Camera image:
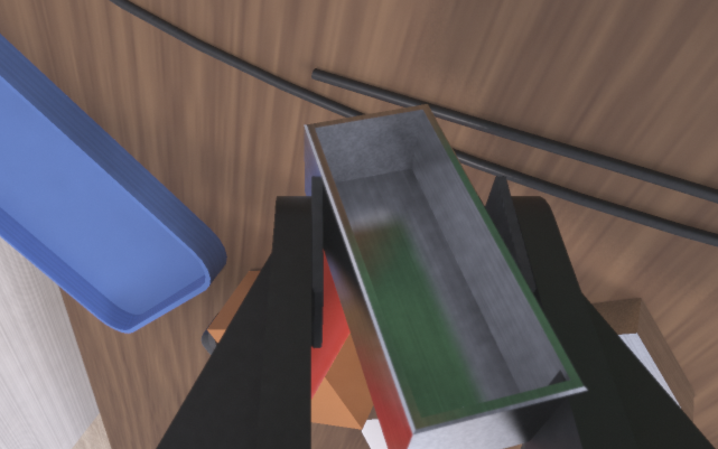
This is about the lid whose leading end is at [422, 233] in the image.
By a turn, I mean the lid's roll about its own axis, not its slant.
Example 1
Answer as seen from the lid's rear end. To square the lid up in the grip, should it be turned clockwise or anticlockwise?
Anticlockwise
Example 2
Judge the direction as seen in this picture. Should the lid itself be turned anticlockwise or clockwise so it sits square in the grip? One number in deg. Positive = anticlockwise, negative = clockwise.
-14
